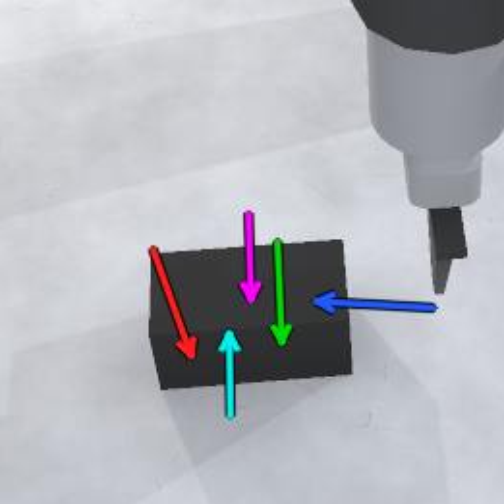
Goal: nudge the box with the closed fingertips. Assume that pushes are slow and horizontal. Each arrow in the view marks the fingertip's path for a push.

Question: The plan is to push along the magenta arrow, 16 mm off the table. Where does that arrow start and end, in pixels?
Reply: From [248, 214] to [251, 299]

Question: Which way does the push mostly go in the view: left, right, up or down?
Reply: down

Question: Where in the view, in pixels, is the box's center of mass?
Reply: [252, 314]

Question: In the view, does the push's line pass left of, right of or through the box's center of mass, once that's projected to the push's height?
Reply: Through it

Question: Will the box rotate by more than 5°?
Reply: No
